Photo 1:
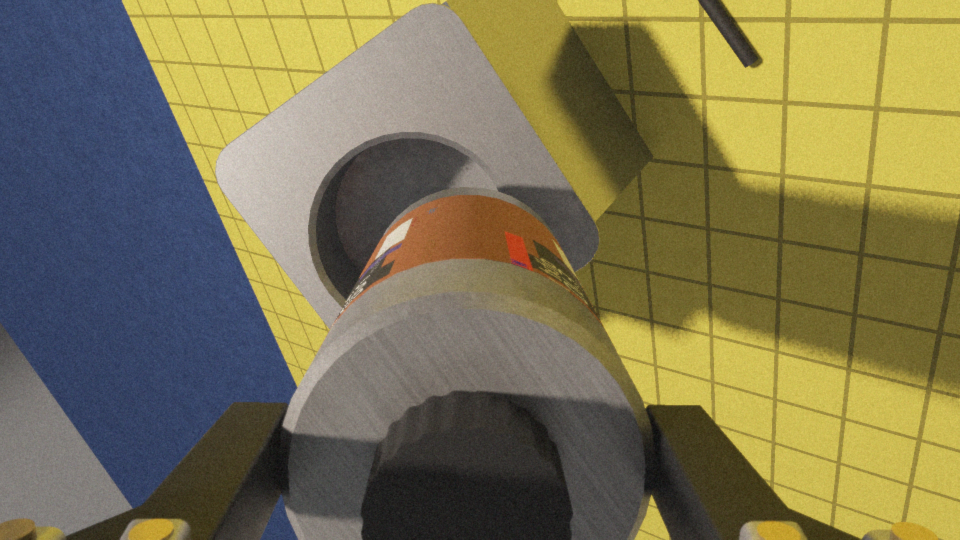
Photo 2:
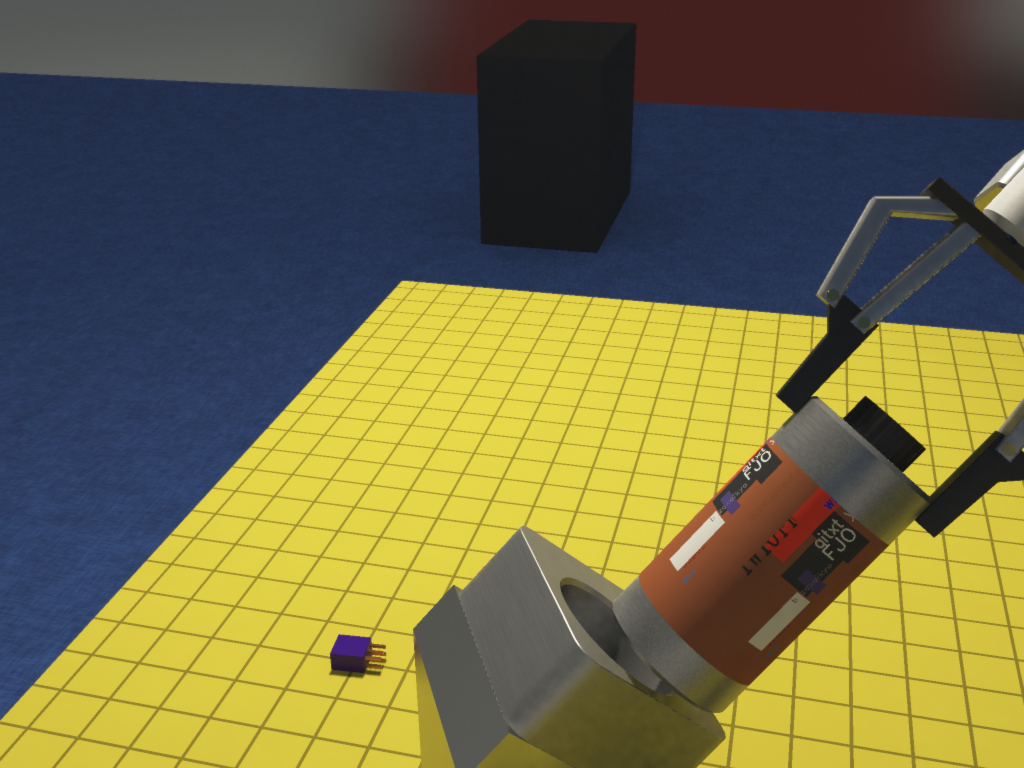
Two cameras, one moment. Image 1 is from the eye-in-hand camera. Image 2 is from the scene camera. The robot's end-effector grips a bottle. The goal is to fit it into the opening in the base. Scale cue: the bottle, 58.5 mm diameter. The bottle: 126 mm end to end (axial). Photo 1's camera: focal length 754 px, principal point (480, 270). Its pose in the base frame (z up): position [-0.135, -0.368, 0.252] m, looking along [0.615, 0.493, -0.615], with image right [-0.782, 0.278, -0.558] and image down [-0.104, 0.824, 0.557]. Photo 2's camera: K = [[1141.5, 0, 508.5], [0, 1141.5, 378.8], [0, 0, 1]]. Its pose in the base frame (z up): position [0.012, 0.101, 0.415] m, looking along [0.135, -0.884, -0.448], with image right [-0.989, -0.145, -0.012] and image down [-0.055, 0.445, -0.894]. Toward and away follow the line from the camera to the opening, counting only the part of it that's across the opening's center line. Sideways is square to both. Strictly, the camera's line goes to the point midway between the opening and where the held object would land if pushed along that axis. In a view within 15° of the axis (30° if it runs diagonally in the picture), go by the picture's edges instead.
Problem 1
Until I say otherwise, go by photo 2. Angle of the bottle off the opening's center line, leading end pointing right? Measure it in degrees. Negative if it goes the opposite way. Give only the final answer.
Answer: 0.0
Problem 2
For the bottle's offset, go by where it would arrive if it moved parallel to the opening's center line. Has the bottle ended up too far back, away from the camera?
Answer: No
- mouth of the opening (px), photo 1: (412, 236)
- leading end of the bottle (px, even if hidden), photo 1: (468, 283)
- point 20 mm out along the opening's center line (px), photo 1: (406, 251)
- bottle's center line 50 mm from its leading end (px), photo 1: (468, 338)
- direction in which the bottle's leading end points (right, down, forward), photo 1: [-0.01, -0.24, 0.97]
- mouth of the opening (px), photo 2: (618, 634)
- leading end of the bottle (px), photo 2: (664, 658)
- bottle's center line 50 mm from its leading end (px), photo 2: (753, 567)
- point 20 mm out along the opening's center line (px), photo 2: (652, 599)
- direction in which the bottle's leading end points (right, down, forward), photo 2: [-0.66, 0.74, 0.17]
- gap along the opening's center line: 9.2 mm
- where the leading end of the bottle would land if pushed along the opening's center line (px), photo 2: (648, 674)
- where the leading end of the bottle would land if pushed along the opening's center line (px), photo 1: (468, 275)
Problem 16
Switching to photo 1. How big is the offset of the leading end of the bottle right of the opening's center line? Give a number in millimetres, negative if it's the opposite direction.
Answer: 17.4
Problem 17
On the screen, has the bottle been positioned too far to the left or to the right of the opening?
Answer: It has been positioned too far to the right.
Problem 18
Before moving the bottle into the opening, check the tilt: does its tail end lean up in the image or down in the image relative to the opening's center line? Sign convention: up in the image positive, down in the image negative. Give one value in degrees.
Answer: 0.0
